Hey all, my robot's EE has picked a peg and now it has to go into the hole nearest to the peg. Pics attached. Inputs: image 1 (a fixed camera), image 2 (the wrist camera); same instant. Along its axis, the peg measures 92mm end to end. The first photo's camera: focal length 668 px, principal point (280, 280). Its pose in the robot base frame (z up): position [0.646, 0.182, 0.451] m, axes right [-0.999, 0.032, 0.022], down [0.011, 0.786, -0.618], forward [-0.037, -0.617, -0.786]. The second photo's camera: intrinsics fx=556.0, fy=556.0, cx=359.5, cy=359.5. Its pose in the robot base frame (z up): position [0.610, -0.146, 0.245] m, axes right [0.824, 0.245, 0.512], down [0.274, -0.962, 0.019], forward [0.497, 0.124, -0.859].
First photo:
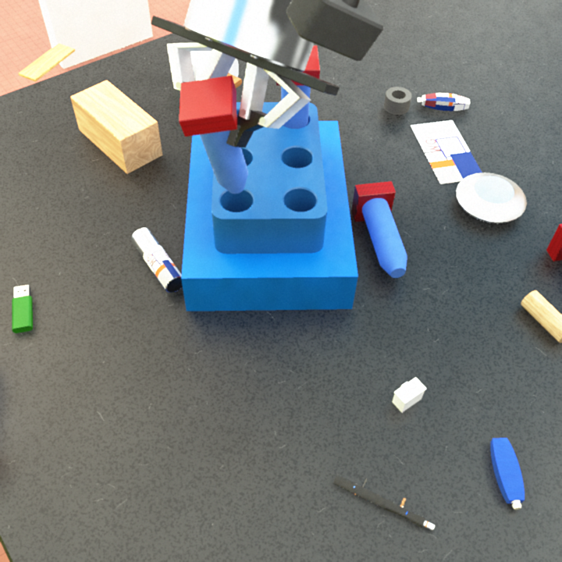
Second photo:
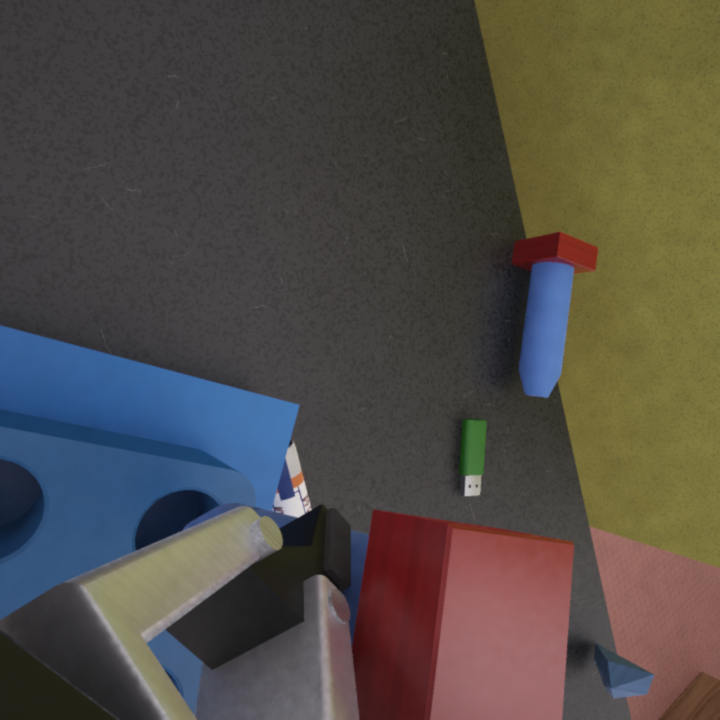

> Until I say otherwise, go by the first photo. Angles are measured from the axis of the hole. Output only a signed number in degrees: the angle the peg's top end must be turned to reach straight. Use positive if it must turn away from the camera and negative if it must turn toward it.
8

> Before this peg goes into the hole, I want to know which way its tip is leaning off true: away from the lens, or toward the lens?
Away from the lens

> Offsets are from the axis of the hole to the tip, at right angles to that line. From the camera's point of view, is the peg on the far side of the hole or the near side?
The near side
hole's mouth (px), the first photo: (236, 199)
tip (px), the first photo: (236, 186)
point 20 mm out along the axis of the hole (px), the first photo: (235, 180)
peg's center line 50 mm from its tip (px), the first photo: (220, 142)
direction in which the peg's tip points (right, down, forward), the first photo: [0.15, 0.49, 0.86]
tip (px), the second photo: (200, 543)
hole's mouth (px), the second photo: (183, 535)
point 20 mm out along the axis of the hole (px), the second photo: (202, 558)
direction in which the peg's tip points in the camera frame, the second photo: [-0.68, 0.06, 0.73]
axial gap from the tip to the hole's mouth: 16.1 mm
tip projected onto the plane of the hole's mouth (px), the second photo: (185, 526)
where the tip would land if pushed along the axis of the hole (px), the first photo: (236, 202)

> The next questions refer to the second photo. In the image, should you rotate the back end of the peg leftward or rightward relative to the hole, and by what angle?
Leftward, 12°
